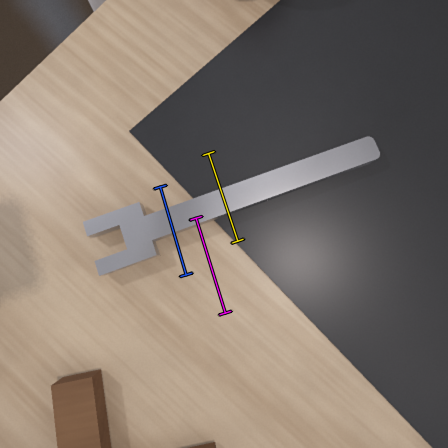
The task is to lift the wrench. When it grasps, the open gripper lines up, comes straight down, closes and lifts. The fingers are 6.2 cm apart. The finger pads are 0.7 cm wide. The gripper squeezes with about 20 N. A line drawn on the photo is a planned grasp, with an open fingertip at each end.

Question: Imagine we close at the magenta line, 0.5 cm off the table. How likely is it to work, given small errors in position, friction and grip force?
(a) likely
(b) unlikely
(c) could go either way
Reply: b
